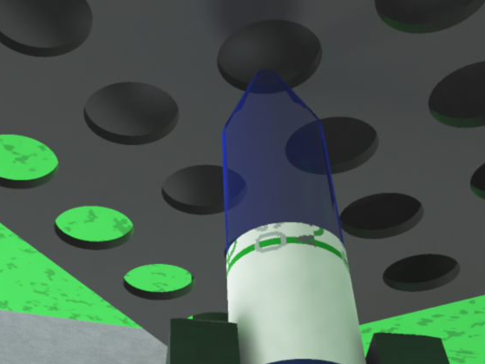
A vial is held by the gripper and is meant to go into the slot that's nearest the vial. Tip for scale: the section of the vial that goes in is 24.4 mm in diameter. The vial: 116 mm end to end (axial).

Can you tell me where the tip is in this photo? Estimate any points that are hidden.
x=265, y=77
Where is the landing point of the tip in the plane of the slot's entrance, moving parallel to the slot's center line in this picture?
x=265, y=73
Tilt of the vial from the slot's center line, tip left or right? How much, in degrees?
Right, 1.0°
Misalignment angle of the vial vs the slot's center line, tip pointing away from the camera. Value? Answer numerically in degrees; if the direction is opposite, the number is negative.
5.4
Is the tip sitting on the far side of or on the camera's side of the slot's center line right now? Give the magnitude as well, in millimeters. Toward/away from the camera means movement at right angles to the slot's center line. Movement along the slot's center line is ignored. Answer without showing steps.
Far side, 5.4 mm
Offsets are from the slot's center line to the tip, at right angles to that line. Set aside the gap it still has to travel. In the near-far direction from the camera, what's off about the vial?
It's too far from the camera.
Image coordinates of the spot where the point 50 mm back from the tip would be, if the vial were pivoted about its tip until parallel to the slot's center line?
x=288, y=242
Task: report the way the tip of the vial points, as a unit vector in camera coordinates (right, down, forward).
[0.06, -0.66, 0.75]
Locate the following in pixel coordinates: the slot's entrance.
x=269, y=58
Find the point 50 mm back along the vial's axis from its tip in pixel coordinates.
x=282, y=230
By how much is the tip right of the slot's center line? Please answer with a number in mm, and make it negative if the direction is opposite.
-1.6
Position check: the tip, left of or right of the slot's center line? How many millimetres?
Left, 1.6 mm
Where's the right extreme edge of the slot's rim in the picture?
x=322, y=50
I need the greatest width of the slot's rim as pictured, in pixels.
106 px
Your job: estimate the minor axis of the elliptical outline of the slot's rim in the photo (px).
73 px
